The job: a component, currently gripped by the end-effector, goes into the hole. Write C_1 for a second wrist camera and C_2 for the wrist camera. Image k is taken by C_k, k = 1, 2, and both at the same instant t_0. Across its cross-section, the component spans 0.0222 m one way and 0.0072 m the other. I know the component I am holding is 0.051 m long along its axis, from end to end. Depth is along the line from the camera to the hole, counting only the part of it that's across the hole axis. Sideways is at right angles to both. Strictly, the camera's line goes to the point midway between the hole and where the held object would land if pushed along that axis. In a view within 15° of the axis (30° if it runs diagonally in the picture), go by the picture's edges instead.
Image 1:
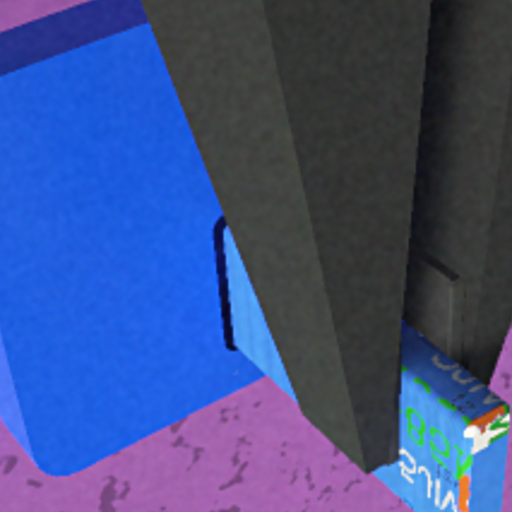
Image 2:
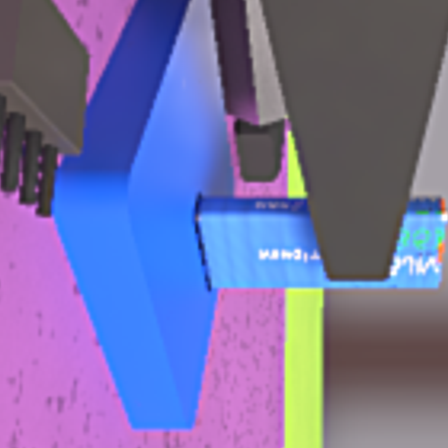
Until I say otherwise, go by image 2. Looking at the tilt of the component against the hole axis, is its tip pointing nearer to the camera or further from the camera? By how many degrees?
0 degrees

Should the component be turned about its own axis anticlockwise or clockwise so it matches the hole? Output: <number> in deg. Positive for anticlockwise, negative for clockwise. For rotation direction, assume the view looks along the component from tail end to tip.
0

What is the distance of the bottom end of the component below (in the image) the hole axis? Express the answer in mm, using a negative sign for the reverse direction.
0.0
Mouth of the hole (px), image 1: (246, 277)
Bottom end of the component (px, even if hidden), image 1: (247, 278)
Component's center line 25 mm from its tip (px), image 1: (353, 369)
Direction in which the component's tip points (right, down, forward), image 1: [-0.62, -0.55, 0.56]
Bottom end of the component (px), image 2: (205, 243)
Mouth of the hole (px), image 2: (204, 243)
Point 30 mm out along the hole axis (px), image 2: (342, 243)
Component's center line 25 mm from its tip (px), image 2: (320, 243)
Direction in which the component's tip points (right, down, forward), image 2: [-1.00, 0.00, 0.00]
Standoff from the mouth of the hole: 0.2 mm
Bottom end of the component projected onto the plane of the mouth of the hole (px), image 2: (204, 243)
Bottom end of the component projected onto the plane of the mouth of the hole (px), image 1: (246, 277)
